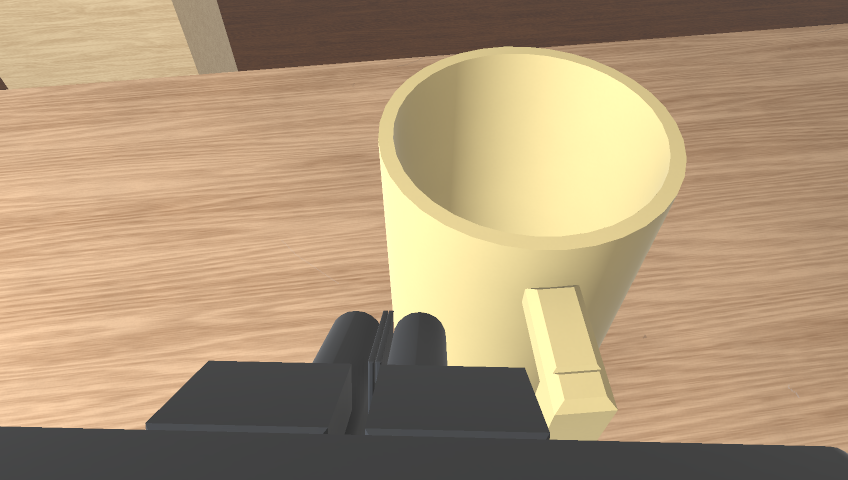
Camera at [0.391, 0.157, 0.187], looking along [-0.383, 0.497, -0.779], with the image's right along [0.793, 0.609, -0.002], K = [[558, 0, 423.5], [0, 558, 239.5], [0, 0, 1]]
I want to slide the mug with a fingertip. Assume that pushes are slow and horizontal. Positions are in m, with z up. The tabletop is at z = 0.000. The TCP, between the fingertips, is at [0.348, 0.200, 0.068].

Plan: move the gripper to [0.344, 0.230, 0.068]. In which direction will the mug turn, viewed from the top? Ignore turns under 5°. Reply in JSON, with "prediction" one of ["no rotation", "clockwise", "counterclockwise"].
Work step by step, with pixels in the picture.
The push goes from [388, 358] to [451, 265].
In the picture, it goes mostly up.
The center of mass is at [507, 286]. Projected to the push's height, it's at [517, 236].
The push's line passes left of the center of mass.
Pushing up, left of the center of mass, turns it clockwise.
Answer: {"prediction": "clockwise"}

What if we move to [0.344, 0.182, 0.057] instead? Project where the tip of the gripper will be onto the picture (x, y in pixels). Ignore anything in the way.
[333, 426]

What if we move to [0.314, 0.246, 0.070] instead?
[400, 181]

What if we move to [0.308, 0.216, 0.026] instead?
[333, 315]

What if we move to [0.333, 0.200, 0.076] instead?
[339, 309]

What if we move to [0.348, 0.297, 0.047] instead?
[569, 185]

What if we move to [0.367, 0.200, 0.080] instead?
[458, 384]

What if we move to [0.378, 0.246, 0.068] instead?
[598, 292]

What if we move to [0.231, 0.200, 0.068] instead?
[102, 152]
